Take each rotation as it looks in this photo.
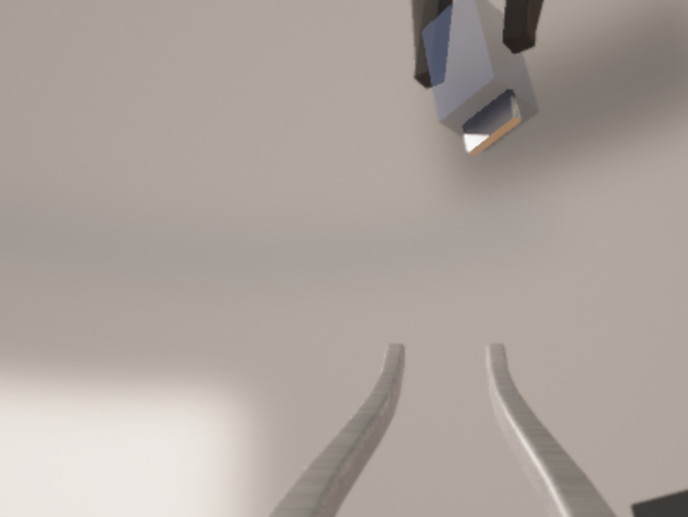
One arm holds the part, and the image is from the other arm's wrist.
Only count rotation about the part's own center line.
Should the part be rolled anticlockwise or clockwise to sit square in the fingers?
Clockwise
